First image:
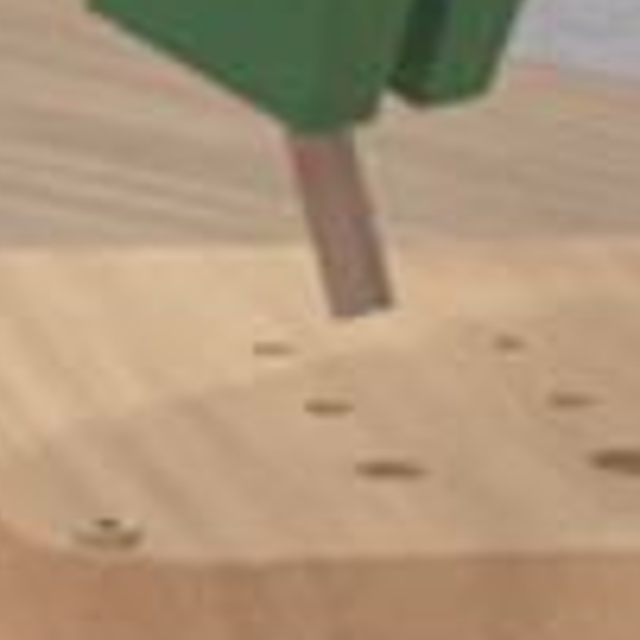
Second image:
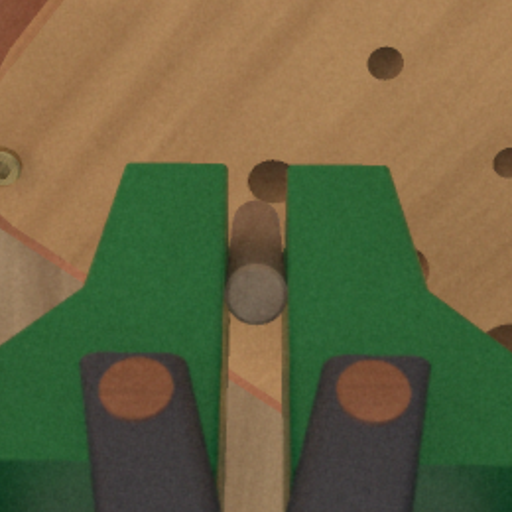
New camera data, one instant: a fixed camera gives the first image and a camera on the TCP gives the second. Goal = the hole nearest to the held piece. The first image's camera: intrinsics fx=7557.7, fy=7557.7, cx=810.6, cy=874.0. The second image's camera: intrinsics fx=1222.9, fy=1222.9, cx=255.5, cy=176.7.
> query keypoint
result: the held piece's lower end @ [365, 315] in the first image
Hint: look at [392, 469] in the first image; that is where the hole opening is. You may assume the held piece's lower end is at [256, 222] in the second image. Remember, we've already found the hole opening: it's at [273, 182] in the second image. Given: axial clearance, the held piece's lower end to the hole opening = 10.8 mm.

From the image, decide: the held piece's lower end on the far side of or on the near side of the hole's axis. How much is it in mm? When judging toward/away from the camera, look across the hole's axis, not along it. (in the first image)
Near side, 0.6 mm
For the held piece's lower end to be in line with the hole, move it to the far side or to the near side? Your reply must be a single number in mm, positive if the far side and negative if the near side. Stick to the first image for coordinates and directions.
0.6
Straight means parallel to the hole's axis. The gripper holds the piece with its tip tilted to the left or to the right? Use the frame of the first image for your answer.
The tip is tilted to the right.
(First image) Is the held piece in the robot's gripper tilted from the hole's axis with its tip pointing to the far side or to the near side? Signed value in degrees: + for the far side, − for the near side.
-13
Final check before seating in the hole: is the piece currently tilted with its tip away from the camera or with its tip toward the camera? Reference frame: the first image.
It is tilted with its tip 13° toward the camera.
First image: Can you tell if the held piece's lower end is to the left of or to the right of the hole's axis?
Left
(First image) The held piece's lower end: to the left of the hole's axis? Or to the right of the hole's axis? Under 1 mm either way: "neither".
Left
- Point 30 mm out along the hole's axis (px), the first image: [405, 33]
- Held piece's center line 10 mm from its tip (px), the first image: [327, 171]
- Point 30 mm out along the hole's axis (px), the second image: [275, 353]
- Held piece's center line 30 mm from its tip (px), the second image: [256, 291]
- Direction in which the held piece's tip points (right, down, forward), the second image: [0.00, -0.13, 0.99]
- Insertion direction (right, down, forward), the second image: [0.01, -0.47, 0.88]
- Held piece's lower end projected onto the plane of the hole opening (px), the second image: [256, 170]
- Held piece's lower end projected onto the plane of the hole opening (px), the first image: [360, 470]
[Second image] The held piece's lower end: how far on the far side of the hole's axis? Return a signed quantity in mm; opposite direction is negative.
-1.4
